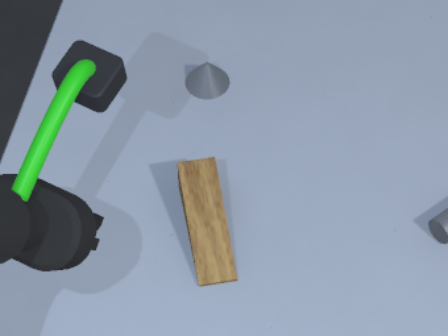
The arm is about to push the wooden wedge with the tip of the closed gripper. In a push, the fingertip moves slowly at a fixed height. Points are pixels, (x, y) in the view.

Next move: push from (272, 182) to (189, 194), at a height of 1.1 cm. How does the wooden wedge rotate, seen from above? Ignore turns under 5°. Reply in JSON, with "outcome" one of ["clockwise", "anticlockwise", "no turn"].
{"outcome": "anticlockwise"}
